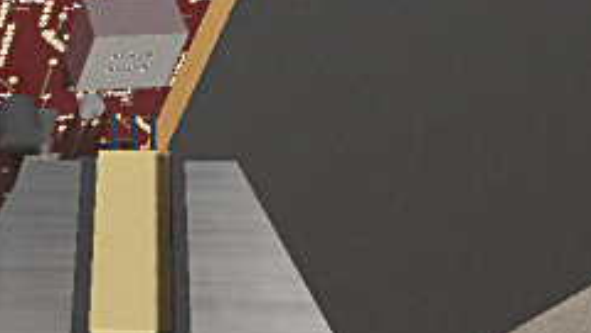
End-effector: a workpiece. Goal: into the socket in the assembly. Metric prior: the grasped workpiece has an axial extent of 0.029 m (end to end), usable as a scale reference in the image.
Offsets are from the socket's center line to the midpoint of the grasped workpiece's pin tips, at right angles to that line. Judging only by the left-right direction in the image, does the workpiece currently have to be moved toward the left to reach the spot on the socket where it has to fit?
No
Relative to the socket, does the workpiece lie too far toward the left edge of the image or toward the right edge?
It lies too far toward the left edge.
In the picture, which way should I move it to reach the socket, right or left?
right
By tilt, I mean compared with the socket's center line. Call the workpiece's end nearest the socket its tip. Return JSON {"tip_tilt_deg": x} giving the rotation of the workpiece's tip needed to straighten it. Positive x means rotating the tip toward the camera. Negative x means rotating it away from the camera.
{"tip_tilt_deg": 7.6}
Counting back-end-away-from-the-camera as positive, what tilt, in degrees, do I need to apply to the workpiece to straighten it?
7.6 degrees
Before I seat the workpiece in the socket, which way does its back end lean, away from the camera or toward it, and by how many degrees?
Toward the camera, by 7.6 degrees.
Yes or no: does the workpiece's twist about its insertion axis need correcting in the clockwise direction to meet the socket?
Yes
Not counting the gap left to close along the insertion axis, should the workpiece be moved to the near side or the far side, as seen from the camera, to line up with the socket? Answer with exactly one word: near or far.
far
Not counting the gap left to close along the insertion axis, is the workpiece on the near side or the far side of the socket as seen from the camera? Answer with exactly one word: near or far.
near
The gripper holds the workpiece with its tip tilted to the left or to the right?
The tip is tilted to the right.
